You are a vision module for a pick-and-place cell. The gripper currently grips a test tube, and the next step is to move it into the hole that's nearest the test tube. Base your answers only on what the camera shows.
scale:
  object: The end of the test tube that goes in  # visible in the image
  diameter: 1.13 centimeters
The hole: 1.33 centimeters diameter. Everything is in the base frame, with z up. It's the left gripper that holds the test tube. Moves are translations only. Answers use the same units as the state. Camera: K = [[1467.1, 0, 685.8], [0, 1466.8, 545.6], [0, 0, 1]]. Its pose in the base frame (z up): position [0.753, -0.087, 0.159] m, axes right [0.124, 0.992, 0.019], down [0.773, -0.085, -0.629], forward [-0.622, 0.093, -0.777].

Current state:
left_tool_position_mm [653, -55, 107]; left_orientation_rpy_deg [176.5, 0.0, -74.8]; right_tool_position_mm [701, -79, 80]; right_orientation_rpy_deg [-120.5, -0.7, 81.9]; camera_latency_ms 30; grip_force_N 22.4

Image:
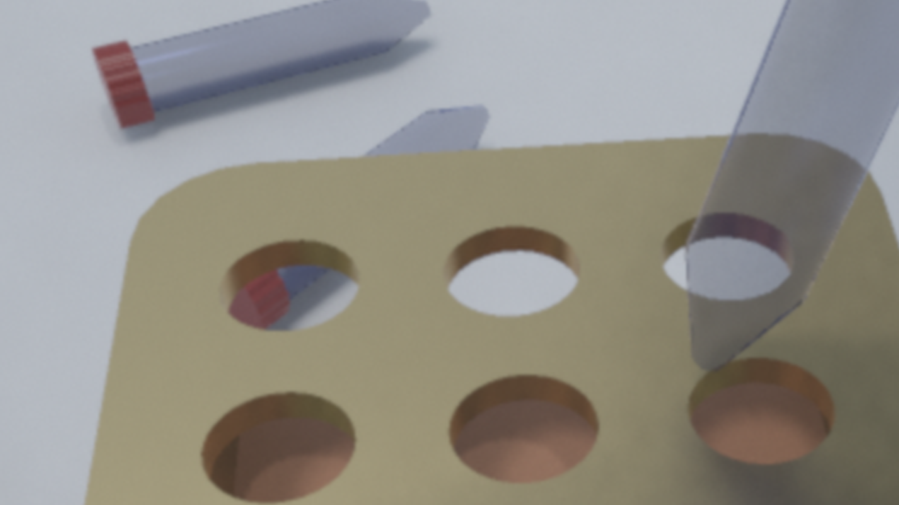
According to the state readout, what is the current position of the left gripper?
[653, -55, 107]

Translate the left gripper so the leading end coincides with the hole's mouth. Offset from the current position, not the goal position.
[4, 4, -2]

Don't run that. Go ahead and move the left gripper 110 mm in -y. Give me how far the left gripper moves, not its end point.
[0, -110, 0]
